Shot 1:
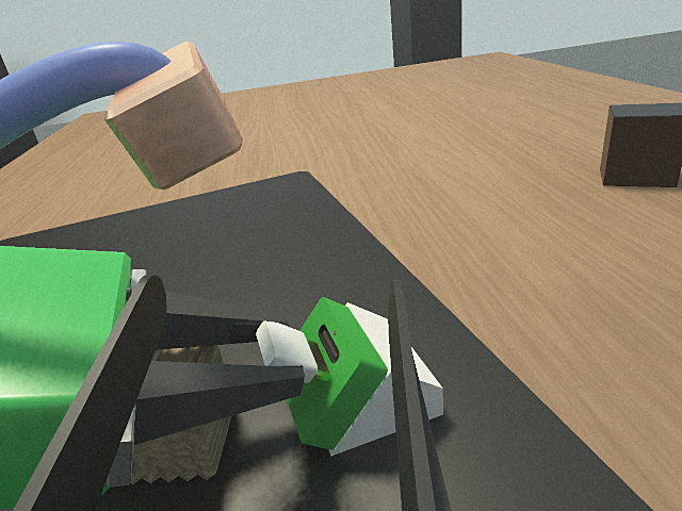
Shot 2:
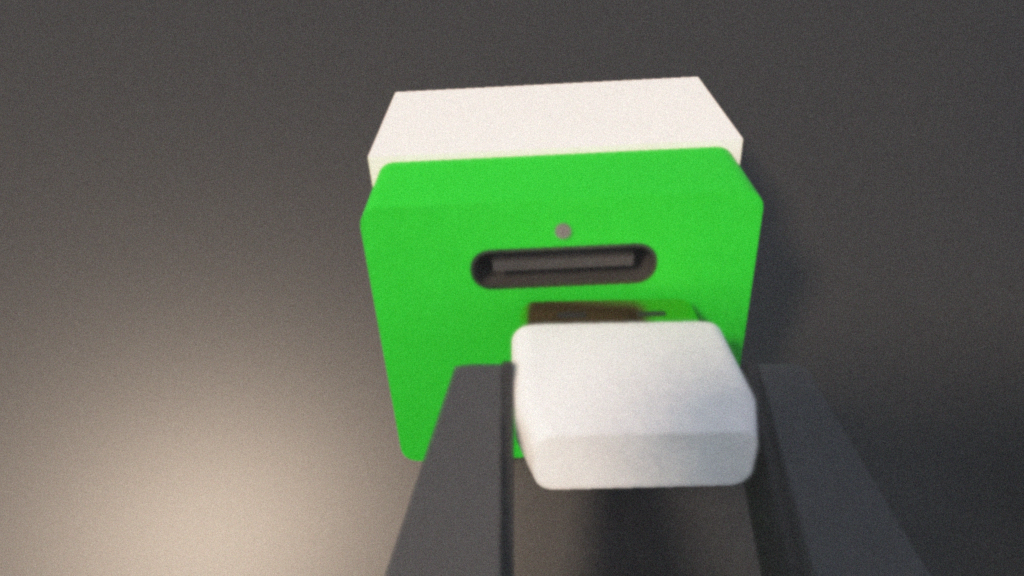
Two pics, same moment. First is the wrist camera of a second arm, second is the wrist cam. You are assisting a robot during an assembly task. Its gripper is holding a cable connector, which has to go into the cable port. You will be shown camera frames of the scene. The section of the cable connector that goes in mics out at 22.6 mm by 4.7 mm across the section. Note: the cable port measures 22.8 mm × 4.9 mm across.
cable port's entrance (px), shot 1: (328, 343)
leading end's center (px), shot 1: (320, 362)
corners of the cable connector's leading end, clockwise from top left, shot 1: (316, 340), (332, 376), (325, 385), (310, 348)
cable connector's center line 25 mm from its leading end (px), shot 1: (269, 344)
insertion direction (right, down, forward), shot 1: [0.79, 0.37, 0.49]
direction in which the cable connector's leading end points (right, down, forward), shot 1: [0.76, 0.39, 0.52]
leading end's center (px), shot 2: (606, 314)
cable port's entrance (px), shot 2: (563, 266)
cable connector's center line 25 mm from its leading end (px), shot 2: (641, 447)
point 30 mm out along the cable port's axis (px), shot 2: (582, 431)
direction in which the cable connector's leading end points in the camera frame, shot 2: [-0.03, -0.51, 0.86]
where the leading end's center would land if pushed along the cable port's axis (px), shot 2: (604, 307)
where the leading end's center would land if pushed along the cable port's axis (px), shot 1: (323, 363)
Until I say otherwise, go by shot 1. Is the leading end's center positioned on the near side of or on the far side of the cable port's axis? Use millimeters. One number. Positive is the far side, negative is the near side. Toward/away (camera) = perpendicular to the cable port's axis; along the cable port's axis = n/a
-1.7
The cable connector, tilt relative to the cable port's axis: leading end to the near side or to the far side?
far side
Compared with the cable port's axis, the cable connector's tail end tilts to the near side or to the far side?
near side
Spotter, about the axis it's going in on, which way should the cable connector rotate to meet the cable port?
Counterclockwise
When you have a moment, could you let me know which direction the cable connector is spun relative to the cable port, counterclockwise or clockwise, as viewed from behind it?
Clockwise
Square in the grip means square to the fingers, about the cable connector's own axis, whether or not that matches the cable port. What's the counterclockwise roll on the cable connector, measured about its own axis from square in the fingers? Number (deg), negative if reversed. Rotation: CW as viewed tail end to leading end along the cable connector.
0
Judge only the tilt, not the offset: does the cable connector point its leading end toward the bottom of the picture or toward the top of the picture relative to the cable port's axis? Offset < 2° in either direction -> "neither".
neither
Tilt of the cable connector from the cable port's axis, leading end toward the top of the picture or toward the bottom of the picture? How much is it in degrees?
down, 1°
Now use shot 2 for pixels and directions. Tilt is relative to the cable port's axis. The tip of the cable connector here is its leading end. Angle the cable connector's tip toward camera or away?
toward
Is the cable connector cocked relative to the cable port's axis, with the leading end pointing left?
yes
